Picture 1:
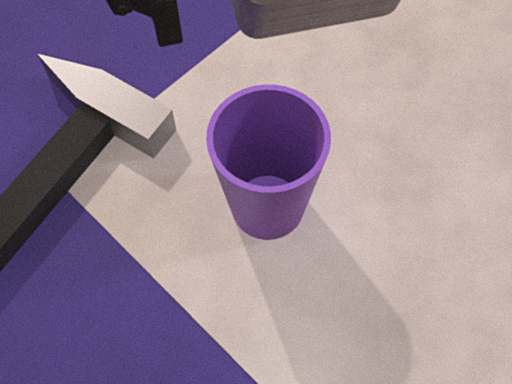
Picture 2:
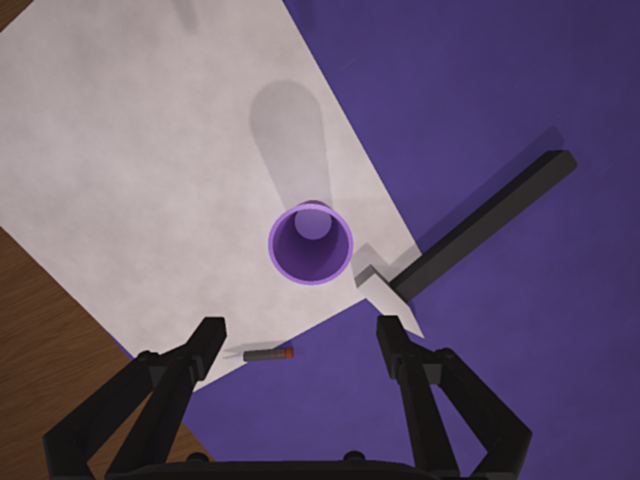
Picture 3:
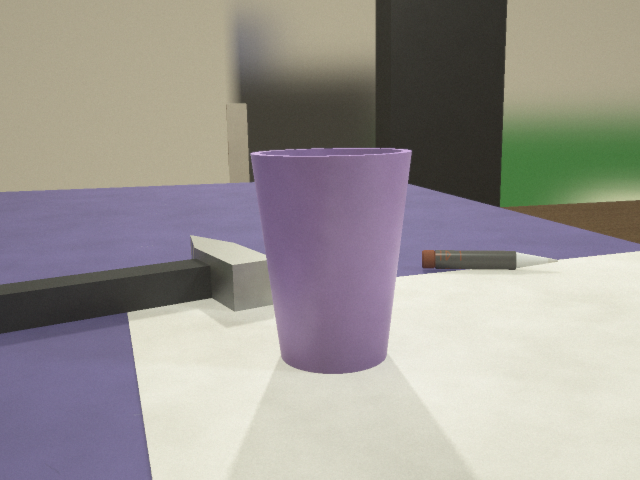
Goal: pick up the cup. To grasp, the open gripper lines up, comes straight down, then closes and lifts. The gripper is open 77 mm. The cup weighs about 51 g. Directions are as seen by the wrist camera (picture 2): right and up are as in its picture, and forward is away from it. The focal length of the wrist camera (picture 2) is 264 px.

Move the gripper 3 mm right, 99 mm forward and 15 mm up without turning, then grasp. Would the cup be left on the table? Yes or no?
Yes

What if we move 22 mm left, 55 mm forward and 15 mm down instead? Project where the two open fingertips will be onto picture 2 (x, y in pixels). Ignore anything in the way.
(222, 322) and (329, 321)

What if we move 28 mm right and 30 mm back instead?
(268, 352) and (461, 350)

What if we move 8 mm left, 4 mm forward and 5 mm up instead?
(215, 314) and (360, 312)

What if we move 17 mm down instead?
(226, 360) and (376, 359)

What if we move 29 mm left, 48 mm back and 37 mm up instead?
(88, 262) and (319, 260)

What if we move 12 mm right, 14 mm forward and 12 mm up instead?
(257, 297) and (392, 296)

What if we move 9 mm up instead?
(226, 310) and (376, 308)

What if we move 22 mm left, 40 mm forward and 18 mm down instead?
(215, 334) and (331, 333)
